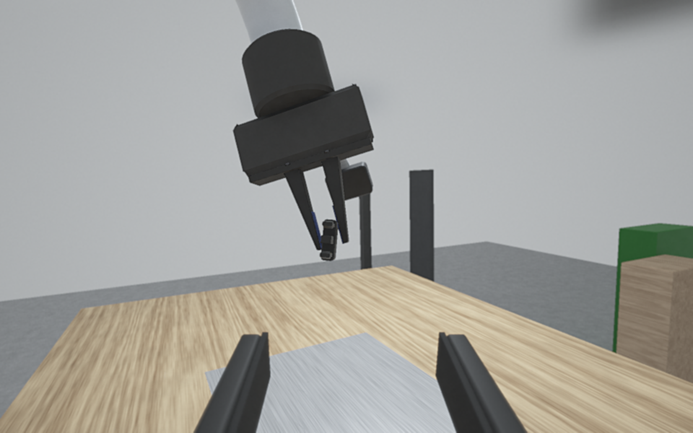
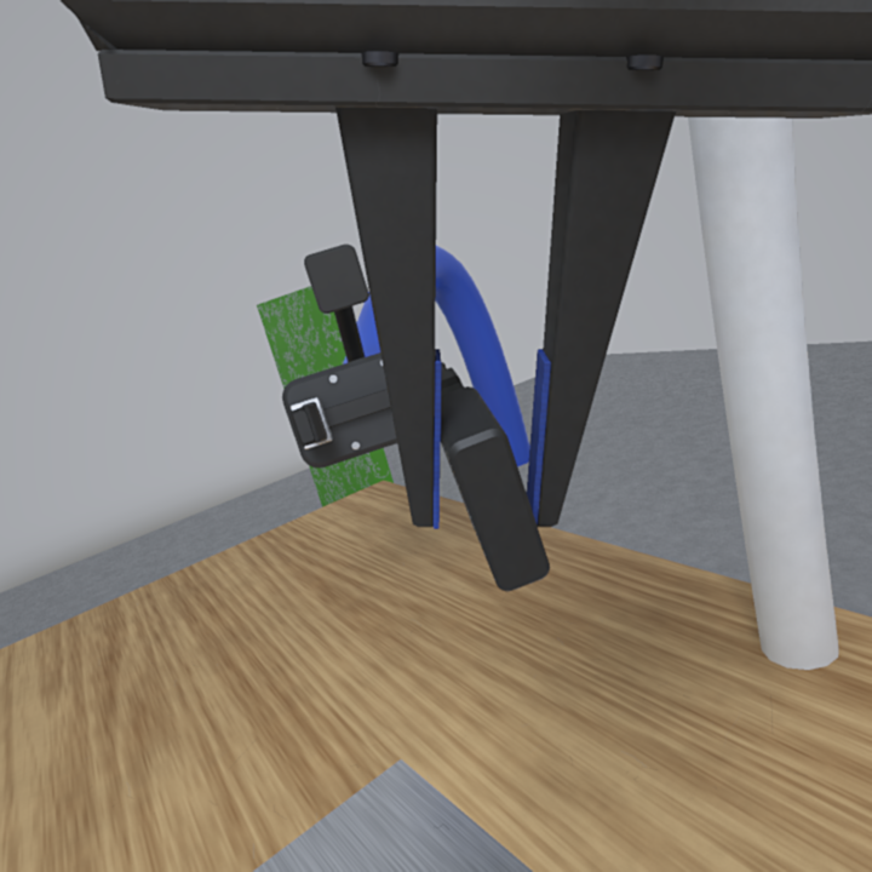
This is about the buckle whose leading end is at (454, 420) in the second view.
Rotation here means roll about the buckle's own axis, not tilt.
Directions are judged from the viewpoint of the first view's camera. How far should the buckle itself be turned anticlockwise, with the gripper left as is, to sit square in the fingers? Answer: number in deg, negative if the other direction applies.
+19.8
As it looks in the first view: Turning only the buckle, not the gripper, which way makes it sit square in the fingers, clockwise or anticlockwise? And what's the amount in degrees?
Anticlockwise, 19.8 deg
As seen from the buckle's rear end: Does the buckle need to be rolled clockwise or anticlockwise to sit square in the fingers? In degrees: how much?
Clockwise, 19.8 deg
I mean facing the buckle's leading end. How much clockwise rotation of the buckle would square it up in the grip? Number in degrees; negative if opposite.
-19.8
